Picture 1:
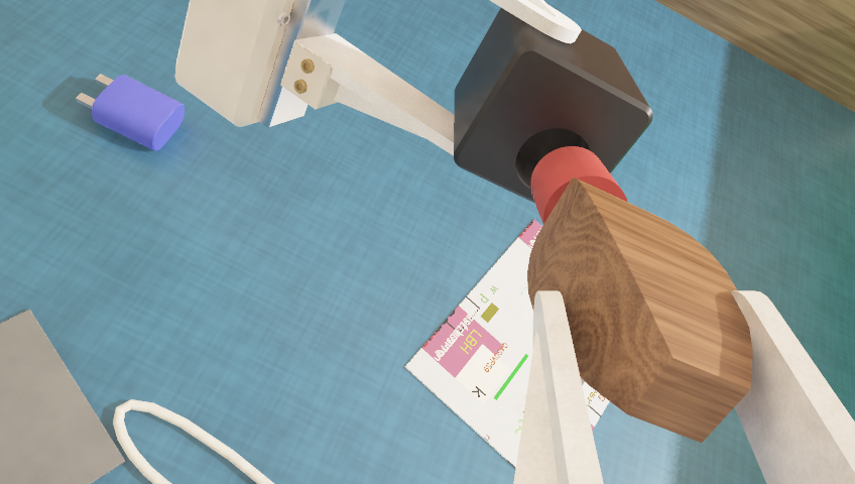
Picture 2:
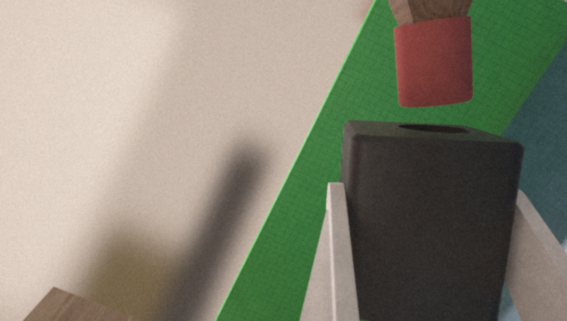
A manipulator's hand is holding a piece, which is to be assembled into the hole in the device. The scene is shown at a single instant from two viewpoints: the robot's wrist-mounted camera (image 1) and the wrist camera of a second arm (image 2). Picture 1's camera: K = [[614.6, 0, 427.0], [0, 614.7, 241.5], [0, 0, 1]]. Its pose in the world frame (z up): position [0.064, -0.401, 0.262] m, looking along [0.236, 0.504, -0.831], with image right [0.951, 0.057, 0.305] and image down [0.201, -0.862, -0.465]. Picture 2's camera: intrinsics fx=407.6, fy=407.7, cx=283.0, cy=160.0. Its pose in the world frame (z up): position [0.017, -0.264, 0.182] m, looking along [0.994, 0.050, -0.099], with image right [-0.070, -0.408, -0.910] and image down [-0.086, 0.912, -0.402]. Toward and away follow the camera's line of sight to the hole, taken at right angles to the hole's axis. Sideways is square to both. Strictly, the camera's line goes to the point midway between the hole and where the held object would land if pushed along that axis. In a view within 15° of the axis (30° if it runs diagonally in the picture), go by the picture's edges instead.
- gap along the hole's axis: 8 mm
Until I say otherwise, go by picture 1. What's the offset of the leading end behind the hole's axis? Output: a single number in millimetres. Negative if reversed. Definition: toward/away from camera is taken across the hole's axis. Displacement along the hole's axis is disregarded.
3
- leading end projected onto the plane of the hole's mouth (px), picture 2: (432, 127)
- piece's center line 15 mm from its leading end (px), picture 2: (432, 53)
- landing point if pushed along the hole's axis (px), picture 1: (563, 167)
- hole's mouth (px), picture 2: (435, 128)
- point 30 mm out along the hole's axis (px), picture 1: (567, 218)
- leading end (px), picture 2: (434, 102)
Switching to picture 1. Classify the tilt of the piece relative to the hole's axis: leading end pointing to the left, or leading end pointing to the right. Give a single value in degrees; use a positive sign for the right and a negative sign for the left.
-5
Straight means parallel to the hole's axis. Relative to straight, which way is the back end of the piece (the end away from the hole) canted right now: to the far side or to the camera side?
Camera side
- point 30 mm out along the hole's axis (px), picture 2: (446, 26)
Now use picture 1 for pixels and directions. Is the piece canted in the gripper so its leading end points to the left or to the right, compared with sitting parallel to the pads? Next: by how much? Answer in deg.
3° left
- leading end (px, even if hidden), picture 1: (567, 180)
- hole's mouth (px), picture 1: (553, 162)
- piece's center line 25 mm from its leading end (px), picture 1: (586, 217)
